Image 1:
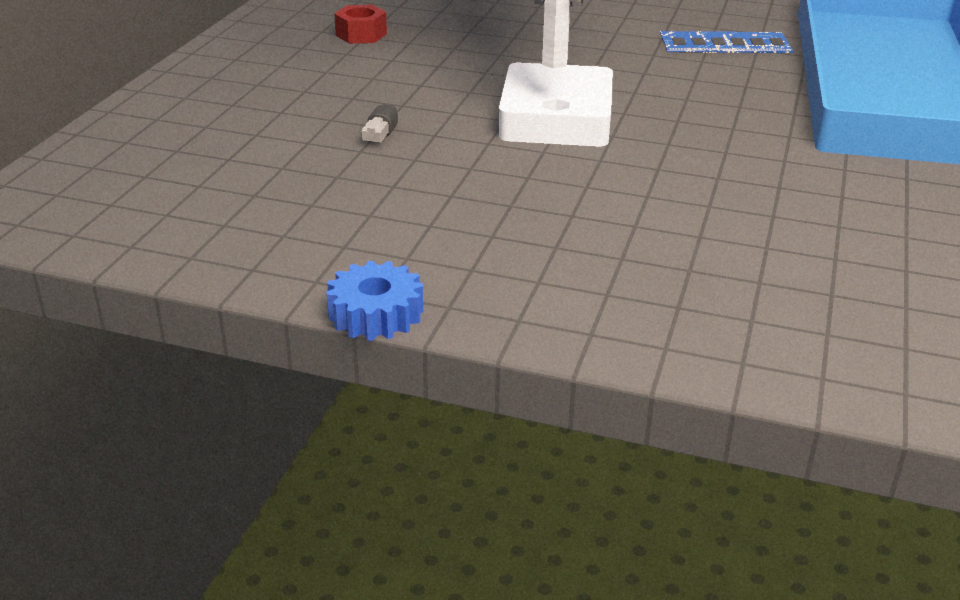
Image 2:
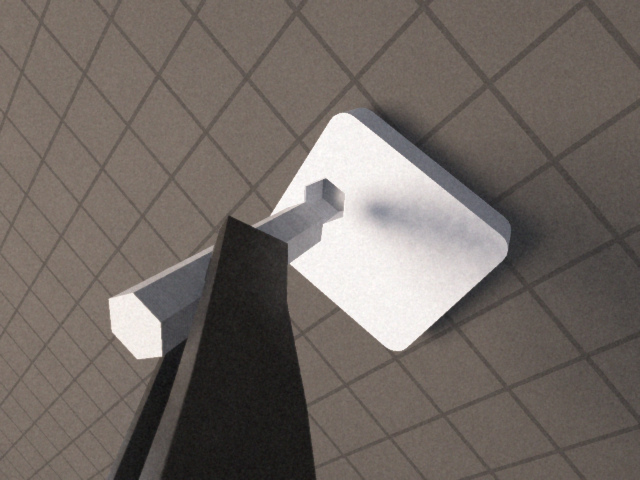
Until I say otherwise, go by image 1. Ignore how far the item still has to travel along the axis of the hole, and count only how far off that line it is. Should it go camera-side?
Yes.
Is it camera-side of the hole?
No.
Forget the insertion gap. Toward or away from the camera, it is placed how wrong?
Too far away from the camera
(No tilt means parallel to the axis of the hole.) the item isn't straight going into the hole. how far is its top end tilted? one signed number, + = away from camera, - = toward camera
-2°
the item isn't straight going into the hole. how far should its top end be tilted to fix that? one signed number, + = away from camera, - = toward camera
+2°
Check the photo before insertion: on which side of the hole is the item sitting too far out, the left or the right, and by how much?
The left, 1.8 mm
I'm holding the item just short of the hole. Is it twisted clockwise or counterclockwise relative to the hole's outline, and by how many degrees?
Clockwise, 3 degrees.
